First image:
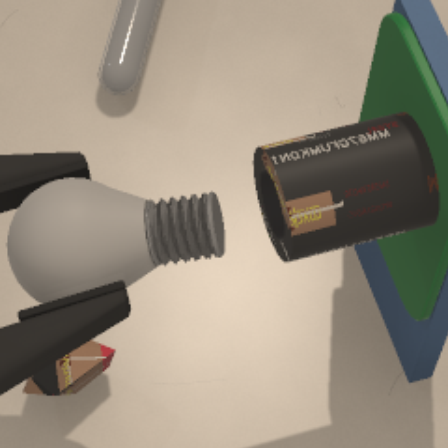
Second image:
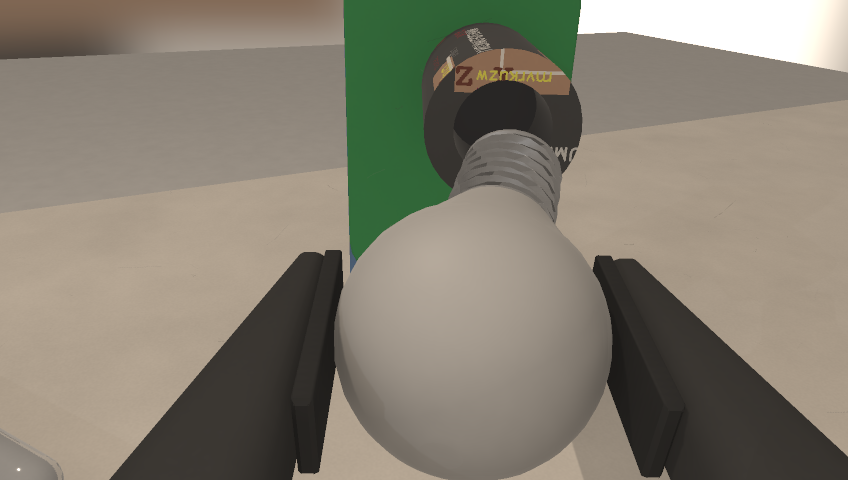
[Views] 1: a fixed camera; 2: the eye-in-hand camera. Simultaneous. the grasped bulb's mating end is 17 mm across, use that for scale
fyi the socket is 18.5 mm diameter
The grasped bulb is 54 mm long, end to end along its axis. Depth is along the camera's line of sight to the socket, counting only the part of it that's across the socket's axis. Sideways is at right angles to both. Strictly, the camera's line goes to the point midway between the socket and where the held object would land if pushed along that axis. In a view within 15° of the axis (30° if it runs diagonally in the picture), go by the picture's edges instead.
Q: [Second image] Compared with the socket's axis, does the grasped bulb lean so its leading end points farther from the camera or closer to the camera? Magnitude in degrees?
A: Closer, 7°
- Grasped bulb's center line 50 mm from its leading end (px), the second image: [448, 423]
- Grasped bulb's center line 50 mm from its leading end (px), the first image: [25, 251]
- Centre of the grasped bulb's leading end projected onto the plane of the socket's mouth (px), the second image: [501, 146]
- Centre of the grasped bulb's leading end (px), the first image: [218, 223]
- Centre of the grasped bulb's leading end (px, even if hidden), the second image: [511, 170]
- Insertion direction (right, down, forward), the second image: [-0.01, -0.43, 0.90]
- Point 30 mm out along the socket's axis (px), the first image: [156, 233]
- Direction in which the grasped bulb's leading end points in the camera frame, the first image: [0.97, -0.15, -0.17]

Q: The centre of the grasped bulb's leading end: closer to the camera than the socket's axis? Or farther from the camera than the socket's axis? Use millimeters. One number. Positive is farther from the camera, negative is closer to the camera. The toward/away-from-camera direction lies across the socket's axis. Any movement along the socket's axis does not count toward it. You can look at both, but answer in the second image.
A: 2.7
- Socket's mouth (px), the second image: [502, 130]
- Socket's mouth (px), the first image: [272, 204]

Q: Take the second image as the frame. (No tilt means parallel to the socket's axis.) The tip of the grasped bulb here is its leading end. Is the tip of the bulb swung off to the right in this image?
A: Yes.

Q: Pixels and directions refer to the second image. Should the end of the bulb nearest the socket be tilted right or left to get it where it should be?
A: left
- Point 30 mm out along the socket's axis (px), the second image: [530, 188]
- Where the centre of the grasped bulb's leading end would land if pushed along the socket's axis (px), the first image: [271, 210]

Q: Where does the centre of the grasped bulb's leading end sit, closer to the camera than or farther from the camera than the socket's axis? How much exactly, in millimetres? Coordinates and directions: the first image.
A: Farther, 2.7 mm
